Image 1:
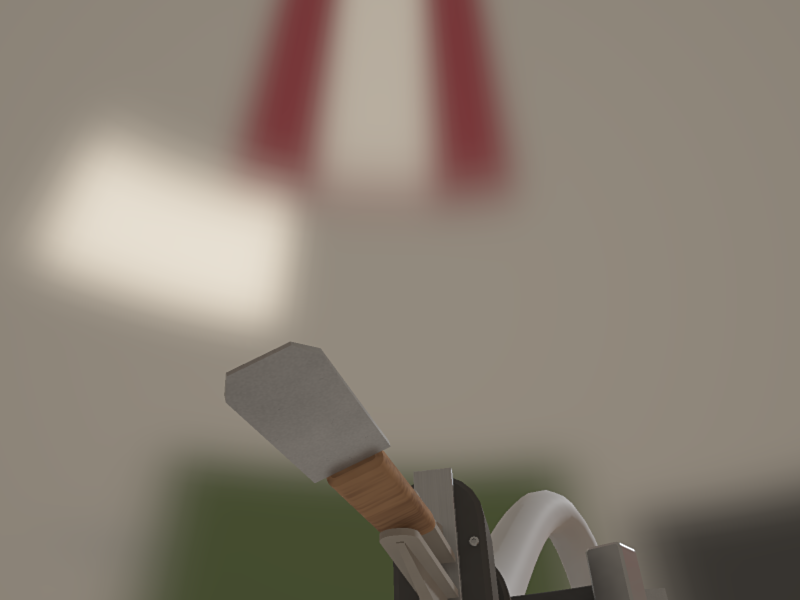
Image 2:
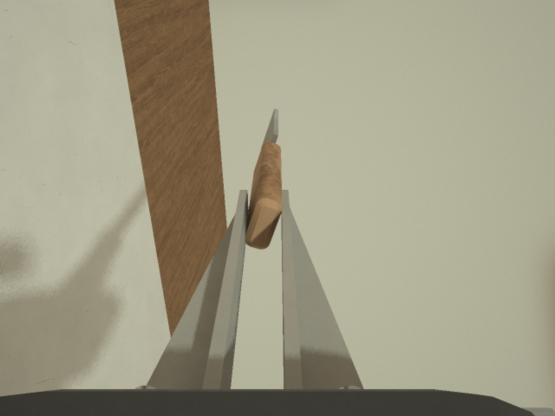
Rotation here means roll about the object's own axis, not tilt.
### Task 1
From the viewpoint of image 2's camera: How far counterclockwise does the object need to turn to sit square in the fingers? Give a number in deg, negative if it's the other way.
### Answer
19

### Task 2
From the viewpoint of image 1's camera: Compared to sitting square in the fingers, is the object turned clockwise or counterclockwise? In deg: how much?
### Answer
Counterclockwise, 19 deg

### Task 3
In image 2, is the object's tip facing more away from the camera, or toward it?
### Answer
Away

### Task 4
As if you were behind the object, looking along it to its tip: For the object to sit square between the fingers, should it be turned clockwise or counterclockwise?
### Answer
Counterclockwise

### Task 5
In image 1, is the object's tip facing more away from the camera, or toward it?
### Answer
Toward

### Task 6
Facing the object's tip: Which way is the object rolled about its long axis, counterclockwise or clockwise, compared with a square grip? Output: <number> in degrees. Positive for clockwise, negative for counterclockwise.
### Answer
-19
